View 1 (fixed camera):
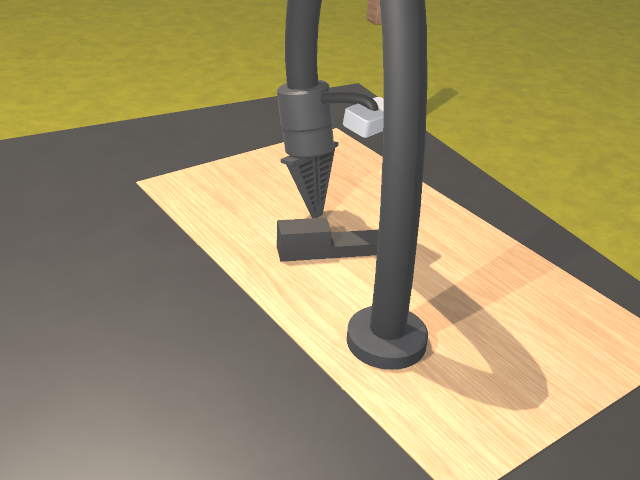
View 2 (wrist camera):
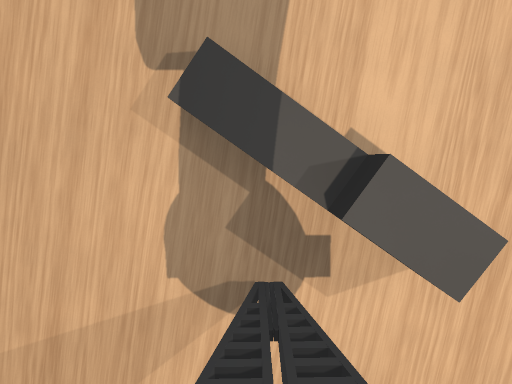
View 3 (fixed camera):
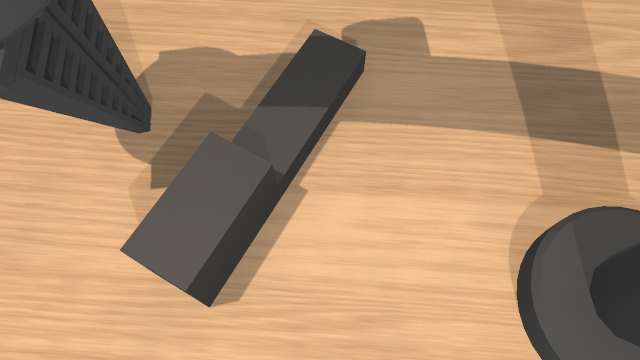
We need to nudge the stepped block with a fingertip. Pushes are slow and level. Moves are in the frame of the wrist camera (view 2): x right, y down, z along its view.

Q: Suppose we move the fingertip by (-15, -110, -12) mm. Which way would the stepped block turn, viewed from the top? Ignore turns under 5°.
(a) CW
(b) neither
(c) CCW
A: a

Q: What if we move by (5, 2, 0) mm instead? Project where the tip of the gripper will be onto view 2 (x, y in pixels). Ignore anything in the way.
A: (277, 291)

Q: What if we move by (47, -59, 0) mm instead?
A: (357, 177)

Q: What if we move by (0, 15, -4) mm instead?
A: (269, 318)
